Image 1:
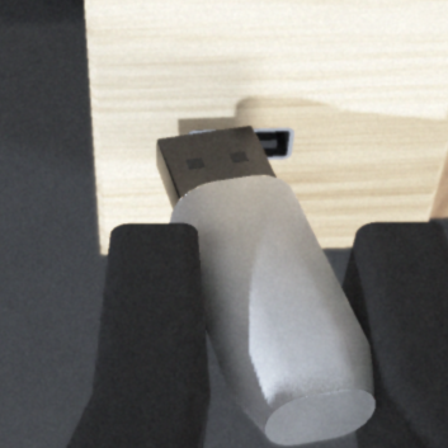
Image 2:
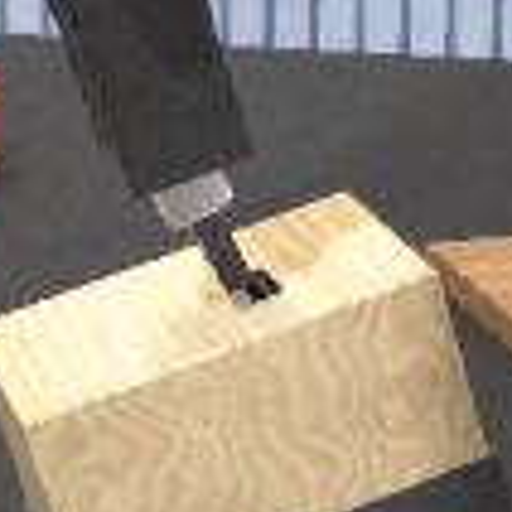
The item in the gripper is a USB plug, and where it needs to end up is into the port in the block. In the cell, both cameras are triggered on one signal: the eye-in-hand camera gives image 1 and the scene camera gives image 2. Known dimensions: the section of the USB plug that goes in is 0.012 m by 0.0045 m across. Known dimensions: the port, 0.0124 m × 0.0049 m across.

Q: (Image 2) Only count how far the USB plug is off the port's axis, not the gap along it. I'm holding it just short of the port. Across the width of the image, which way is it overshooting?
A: To the left.

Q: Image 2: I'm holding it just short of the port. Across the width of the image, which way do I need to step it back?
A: To the right.

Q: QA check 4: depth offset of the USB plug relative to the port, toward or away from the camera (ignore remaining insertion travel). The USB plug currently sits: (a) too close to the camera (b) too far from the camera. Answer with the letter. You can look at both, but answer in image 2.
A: a

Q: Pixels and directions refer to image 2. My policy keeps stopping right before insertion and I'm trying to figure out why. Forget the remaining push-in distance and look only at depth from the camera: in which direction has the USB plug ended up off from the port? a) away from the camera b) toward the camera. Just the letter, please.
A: b

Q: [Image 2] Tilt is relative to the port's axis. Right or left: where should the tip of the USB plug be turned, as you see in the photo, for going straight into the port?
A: left

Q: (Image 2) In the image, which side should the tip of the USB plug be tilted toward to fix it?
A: Left

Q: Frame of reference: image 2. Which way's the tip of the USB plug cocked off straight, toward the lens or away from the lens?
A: Toward

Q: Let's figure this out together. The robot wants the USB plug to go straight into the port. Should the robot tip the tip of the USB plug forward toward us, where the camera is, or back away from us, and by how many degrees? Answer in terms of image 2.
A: Back away from us, 10 degrees.
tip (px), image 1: (203, 145)
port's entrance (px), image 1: (239, 145)
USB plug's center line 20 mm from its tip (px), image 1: (251, 257)
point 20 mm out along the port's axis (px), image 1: (254, 272)
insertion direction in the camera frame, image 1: [-0.01, -0.77, 0.64]
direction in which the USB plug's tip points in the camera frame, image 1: [-0.20, -0.66, 0.73]
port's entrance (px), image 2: (258, 285)
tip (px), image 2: (236, 283)
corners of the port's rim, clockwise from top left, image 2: (233, 279), (262, 268), (284, 291), (253, 302)
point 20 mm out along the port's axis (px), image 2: (221, 164)
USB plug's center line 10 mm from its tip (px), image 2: (206, 223)
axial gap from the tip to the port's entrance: 3 mm
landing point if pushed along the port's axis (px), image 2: (242, 303)
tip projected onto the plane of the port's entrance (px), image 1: (201, 124)
